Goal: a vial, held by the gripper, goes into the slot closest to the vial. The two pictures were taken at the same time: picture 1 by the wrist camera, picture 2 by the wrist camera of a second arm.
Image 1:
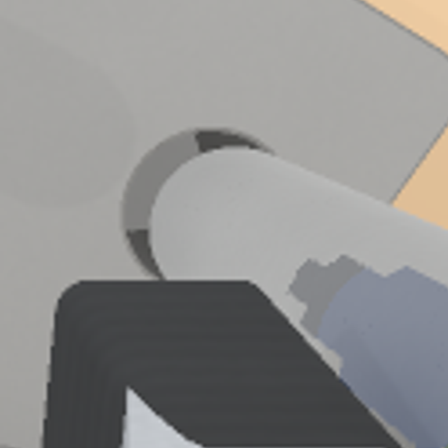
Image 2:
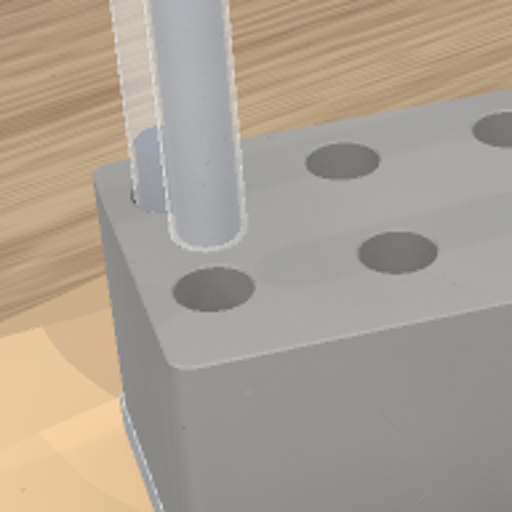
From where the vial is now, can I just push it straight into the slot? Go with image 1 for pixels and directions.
Yes. It's lined up and straight, so guide it straight in.
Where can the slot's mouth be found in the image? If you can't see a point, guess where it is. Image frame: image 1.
[208, 212]
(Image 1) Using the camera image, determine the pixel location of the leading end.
[229, 226]
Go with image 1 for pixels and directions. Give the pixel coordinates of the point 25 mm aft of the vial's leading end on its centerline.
[295, 269]
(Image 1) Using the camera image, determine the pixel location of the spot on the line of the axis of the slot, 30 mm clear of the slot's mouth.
[280, 258]
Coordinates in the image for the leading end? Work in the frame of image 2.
[209, 235]
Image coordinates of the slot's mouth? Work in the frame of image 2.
[213, 287]
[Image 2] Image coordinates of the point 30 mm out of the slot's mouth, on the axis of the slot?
[198, 135]
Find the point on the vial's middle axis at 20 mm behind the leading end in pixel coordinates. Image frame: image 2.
[198, 131]
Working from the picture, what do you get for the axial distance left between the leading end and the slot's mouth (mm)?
11
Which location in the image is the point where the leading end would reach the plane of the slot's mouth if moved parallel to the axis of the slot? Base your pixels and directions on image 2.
[214, 287]
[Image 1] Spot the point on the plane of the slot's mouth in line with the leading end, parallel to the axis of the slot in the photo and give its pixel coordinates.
[207, 212]
